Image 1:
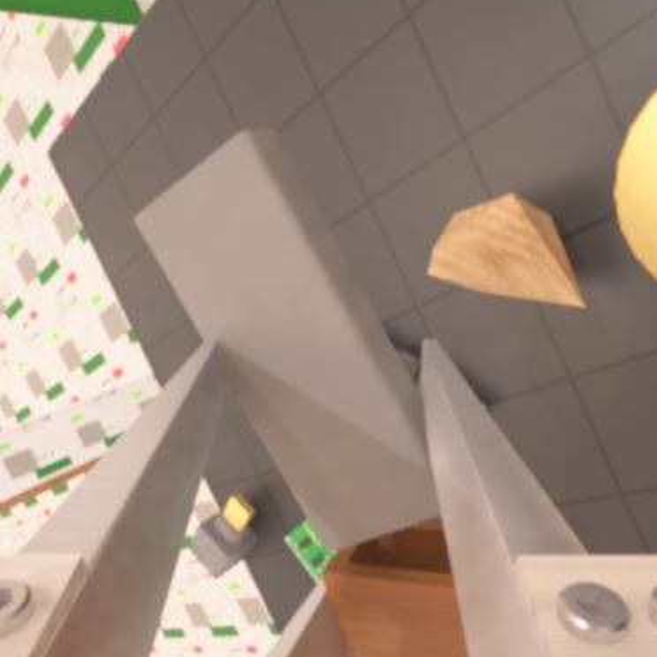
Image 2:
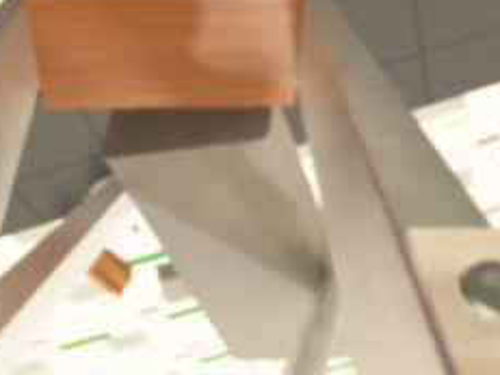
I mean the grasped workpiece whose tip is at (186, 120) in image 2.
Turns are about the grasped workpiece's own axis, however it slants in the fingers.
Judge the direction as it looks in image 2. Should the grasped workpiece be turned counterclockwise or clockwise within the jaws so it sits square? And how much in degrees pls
Clockwise, 24 deg
